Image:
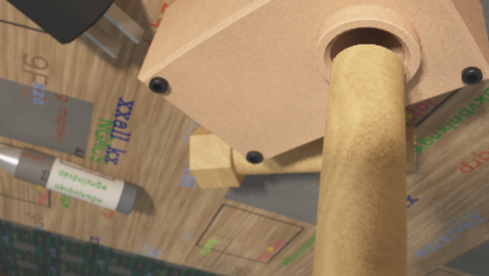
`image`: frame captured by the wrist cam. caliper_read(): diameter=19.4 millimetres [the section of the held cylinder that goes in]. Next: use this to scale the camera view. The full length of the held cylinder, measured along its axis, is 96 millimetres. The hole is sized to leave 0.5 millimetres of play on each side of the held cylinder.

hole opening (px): [367, 59]
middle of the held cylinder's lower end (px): [367, 71]
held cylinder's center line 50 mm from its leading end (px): [361, 237]
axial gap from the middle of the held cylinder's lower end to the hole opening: 0.0047 m
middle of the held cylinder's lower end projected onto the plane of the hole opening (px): [368, 59]
